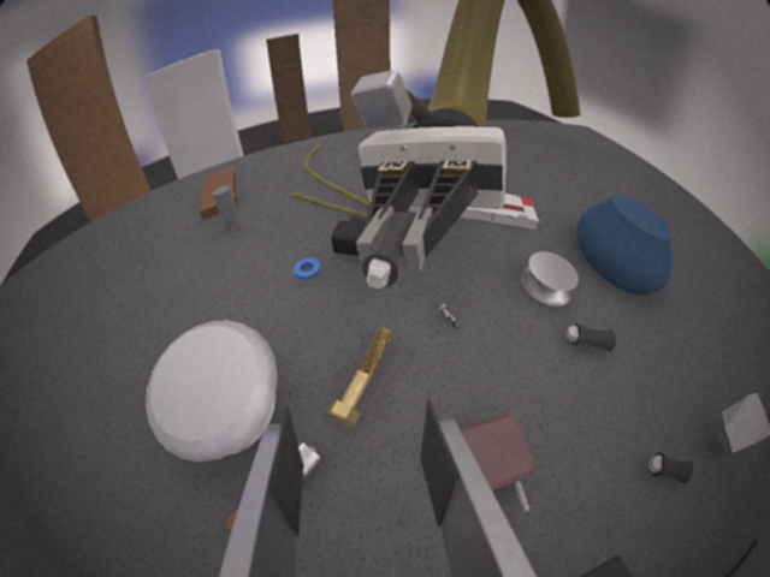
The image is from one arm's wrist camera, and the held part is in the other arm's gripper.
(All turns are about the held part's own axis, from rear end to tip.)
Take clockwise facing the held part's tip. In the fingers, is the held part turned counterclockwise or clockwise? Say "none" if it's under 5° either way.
Clockwise
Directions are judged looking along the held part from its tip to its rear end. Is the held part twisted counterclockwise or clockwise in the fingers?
Clockwise
